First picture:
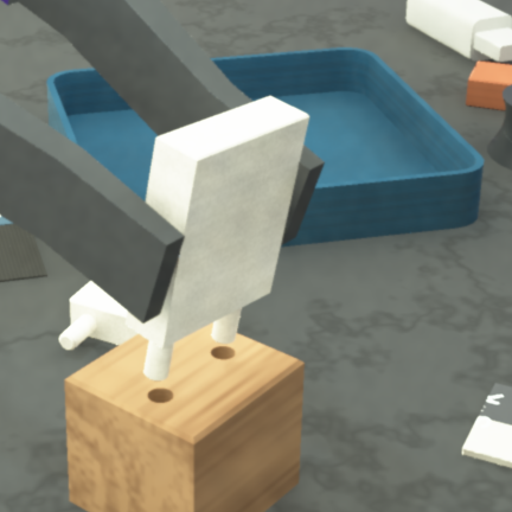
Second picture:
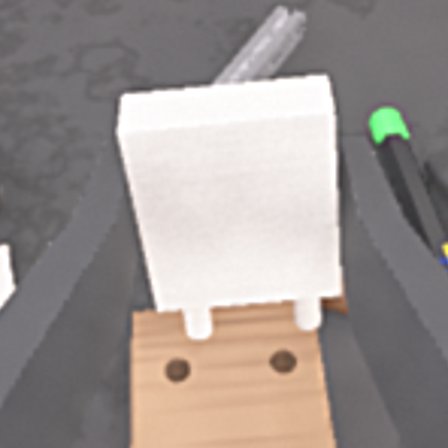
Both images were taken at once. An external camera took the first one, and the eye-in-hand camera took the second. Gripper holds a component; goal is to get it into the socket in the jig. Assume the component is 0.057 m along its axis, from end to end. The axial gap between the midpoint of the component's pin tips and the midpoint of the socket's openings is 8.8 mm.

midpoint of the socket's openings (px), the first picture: (192, 373)
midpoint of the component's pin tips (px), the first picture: (190, 356)
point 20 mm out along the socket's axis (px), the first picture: (193, 297)
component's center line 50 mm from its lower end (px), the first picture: (229, 157)
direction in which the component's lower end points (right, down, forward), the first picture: [-0.14, 0.87, 0.47]
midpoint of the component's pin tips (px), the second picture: (253, 326)
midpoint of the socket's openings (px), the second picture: (230, 365)
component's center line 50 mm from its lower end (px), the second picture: (228, 136)
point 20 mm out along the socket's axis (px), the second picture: (227, 313)
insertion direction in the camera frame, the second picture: [0.03, 0.71, 0.71]
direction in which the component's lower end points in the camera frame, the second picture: [0.10, 0.80, 0.60]
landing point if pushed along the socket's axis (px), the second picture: (254, 348)
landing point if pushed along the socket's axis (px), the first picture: (190, 389)

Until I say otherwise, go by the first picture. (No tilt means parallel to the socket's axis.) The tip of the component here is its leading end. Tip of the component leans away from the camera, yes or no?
Yes

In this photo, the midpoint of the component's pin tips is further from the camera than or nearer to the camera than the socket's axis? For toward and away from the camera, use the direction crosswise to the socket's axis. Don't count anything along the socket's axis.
nearer

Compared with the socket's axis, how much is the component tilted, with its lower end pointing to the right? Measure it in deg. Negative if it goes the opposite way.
-9

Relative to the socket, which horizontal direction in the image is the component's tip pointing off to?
Left

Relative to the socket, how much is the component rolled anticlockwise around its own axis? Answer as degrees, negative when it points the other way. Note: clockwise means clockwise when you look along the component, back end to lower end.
-2

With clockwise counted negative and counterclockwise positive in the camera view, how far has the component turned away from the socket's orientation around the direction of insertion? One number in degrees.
-2°

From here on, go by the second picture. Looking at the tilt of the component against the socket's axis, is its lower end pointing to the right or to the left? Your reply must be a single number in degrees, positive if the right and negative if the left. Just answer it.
4

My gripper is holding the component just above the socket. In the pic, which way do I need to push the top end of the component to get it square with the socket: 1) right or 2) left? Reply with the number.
1

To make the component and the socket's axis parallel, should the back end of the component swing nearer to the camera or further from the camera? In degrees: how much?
nearer, 9 deg

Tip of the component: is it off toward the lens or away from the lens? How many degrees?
Toward the lens, 9°
